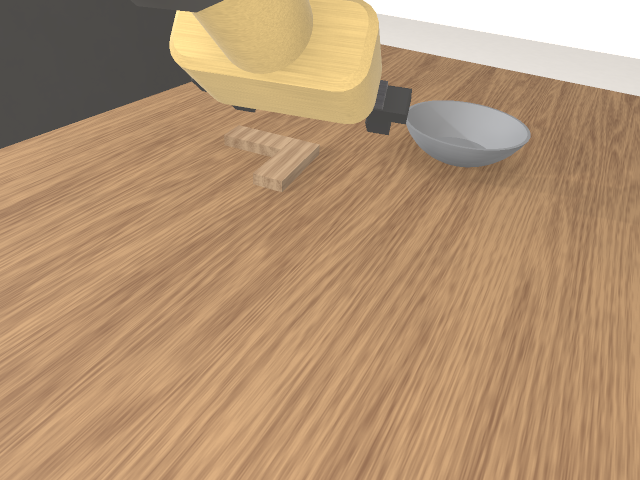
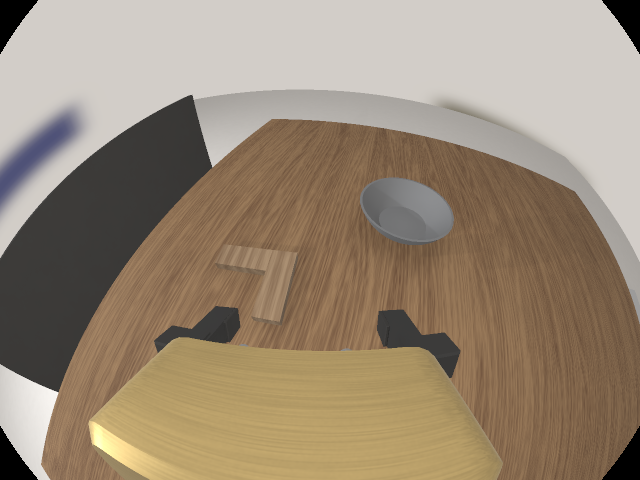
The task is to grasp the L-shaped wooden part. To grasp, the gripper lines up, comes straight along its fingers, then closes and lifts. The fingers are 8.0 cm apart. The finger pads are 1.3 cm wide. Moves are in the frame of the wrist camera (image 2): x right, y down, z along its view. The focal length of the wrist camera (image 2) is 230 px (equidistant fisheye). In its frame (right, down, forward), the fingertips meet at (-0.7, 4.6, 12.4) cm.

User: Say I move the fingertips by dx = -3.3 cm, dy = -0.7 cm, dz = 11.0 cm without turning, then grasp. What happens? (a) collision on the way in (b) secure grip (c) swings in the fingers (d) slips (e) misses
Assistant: b

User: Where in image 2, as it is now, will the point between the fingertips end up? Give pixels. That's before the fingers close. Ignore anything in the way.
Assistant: (281, 277)

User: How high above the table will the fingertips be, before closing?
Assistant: 1.0 cm

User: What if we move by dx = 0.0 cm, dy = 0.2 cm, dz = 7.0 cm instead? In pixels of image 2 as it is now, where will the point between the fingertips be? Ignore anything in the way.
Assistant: (311, 295)

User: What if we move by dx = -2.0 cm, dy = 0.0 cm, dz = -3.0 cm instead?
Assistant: (258, 341)
